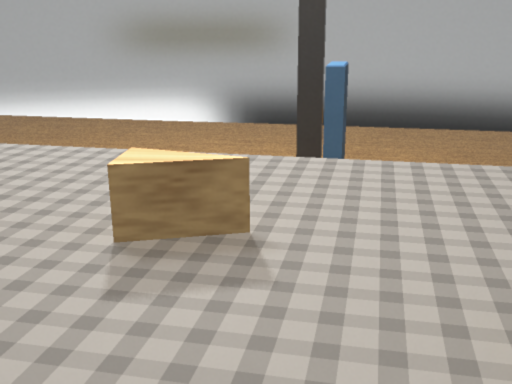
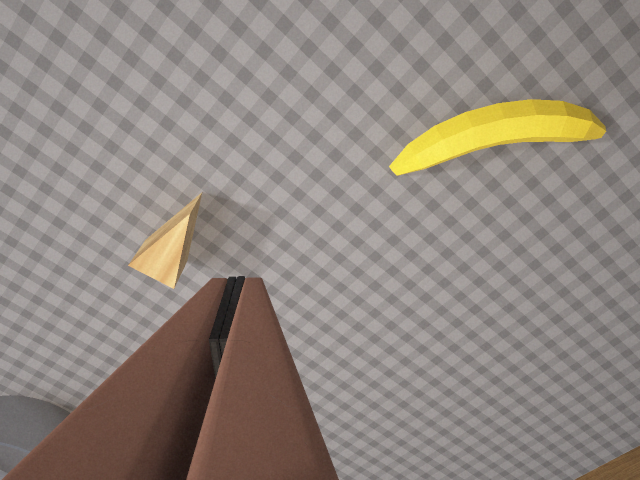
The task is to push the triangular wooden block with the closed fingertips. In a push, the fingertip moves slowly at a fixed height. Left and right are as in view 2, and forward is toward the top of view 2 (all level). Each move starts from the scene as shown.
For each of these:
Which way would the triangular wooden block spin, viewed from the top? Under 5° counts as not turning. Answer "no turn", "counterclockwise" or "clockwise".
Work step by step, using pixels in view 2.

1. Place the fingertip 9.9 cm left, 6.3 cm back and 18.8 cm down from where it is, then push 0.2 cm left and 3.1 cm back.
Center of mass: [171, 244]
Path: [147, 208] to [153, 246]
Looking along the push, its line passes 1.7 cm right of the center of mass.
Pushing on the right turns it counterclockwise.
Answer: counterclockwise

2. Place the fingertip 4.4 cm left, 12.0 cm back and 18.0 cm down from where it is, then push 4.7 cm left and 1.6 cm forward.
Center of mass: [171, 244]
Path: [231, 283] to [164, 265]
Looking along the push, its line passes 2.1 cm left of the center of mass.
Pushing on the left turns it clockwise.
Answer: clockwise

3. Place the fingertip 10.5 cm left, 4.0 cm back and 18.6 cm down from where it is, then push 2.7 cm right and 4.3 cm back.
Center of mass: [171, 244]
Path: [131, 178] to [182, 235]
Looking along the push, its line passes 0.6 cm left of the center of mass.
Pushing on the left turns it clockwise.
Answer: clockwise

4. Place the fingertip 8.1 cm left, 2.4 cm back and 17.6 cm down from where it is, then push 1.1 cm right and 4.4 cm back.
Center of mass: [171, 244]
Path: [158, 161] to [186, 223]
Looking along the push, its line passes 1.7 cm left of the center of mass.
Pushing on the left turns it clockwise.
Answer: clockwise
